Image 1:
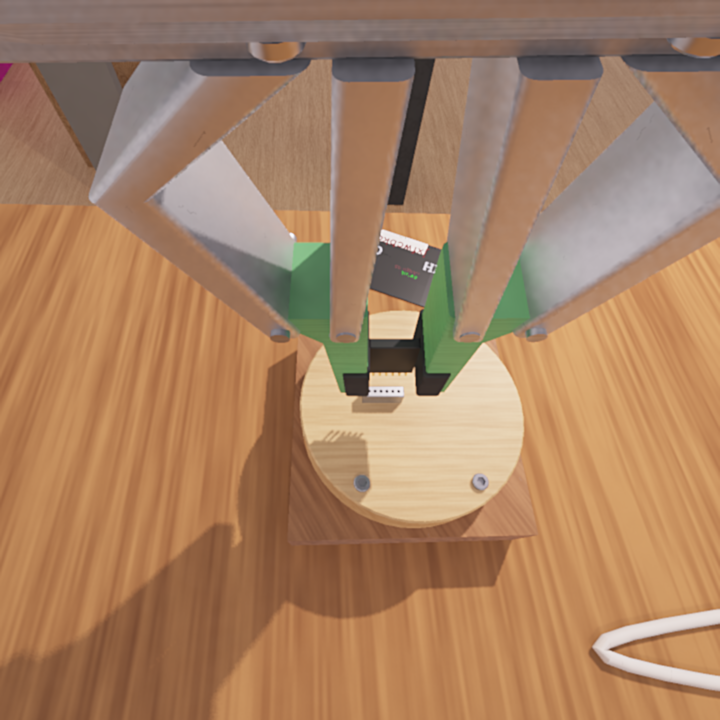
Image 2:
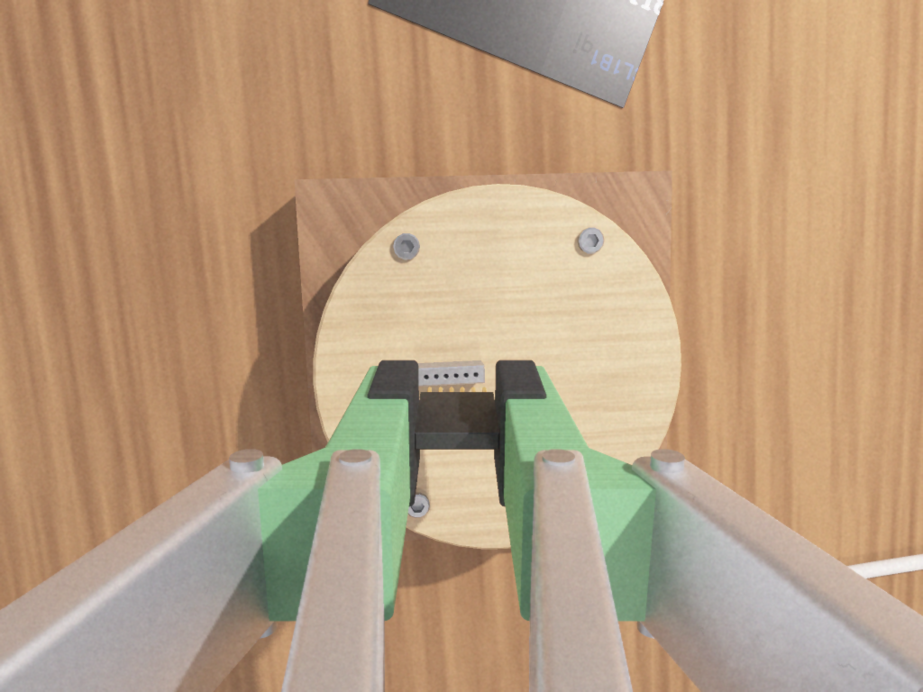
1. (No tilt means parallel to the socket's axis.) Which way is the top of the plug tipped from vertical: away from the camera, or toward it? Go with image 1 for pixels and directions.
toward
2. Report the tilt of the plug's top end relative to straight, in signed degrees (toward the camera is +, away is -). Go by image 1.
+8°
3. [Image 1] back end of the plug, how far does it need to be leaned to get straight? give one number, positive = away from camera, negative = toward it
+8°
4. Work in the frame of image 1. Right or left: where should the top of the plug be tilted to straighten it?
right
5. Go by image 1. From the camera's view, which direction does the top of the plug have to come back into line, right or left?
Right
